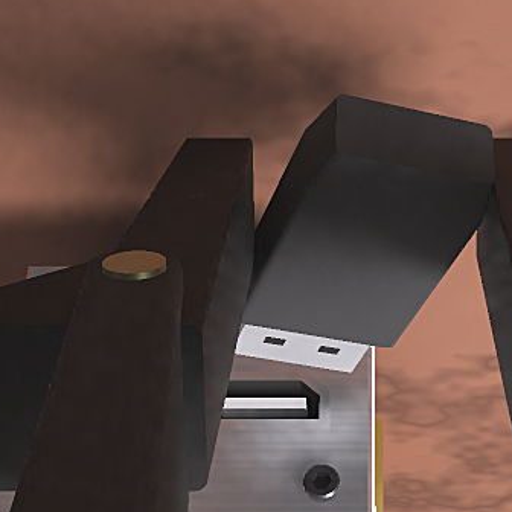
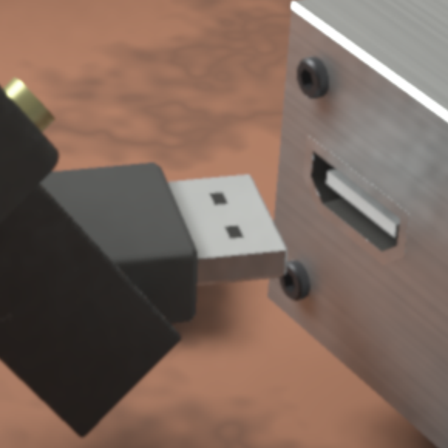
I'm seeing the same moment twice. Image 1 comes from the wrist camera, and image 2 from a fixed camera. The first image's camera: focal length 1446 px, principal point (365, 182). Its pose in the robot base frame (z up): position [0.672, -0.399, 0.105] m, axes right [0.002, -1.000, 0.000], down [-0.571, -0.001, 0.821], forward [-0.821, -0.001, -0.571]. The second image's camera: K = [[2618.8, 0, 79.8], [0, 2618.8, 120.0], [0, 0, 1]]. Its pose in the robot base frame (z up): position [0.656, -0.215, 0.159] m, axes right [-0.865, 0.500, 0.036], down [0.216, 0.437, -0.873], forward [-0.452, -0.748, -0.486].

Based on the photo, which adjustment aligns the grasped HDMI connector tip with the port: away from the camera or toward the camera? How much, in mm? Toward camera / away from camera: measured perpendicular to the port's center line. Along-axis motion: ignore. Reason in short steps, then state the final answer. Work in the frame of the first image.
The first image: leading end at (291, 346), port at (256, 399)
The second image: leading end at (268, 230), port at (353, 205)
Let g be the gap along the axis, d the offset away from the first image's camera, and s the offset to the right in the first image
s ≈ 4.5 mm
In the first image it looks 5.3 mm out along the axis: 0.45 g + 0.89 d - 0.03 s = 5.3
In the second image it looks 8.6 mm out along the axis: 0.85 g + 0.26 d + 0.47 s = 8.6
Solving: g = 6.8 mm, d = 2.7 mm
=> toward, 2.7 mm
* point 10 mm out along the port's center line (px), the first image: (251, 358)
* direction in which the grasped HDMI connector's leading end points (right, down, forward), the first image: [-0.33, 0.56, 0.76]
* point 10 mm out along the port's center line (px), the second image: (267, 230)
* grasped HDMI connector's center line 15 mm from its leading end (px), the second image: (116, 245)
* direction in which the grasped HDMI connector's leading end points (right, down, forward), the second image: [0.98, -0.09, 0.17]
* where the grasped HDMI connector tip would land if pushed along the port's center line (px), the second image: (326, 214)
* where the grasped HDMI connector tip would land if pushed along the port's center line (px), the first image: (293, 374)
